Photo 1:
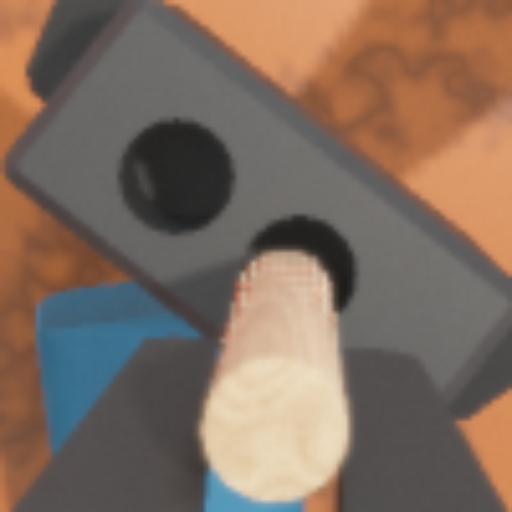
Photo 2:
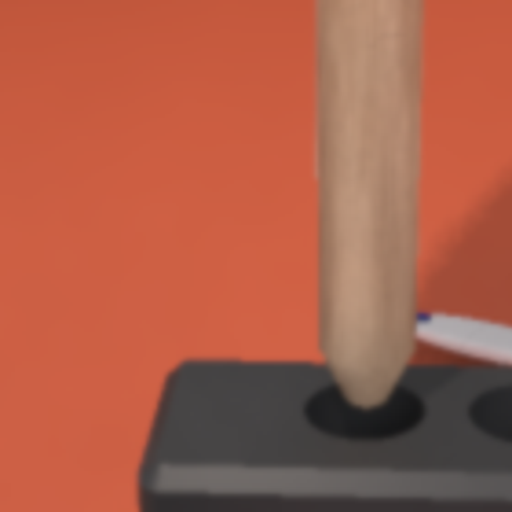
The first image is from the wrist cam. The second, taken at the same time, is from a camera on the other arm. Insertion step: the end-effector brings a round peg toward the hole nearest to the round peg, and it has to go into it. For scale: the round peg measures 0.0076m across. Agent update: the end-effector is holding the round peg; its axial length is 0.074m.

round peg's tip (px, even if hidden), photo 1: [284, 291]
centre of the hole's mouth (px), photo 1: [299, 273]
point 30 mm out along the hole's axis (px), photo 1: [299, 312]
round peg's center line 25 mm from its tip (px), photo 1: [282, 324]
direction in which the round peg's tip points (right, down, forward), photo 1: [0.00, 0.00, 1.00]
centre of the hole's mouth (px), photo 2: [364, 409]
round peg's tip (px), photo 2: [366, 396]
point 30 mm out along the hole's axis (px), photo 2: [368, 36]
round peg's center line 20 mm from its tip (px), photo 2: [368, 158]
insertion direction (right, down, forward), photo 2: [-0.03, 0.88, 0.47]
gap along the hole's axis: 0.2 mm
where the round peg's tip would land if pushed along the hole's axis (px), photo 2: [366, 398]
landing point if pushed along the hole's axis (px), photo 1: [284, 291]
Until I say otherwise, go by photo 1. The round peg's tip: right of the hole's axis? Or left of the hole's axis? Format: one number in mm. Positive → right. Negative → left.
-1.2
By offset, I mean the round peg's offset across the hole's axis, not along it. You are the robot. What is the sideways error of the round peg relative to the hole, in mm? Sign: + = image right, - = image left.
-1.2 mm
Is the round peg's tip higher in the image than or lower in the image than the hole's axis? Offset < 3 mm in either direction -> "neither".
neither
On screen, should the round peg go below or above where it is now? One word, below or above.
above
